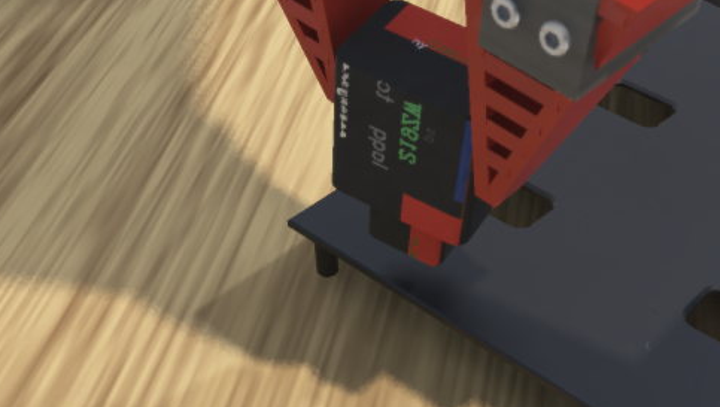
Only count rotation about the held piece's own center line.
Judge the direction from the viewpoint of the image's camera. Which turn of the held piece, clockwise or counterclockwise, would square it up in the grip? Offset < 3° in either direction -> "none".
clockwise
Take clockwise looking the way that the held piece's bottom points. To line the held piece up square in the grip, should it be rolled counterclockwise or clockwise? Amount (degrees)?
clockwise, 12.4°
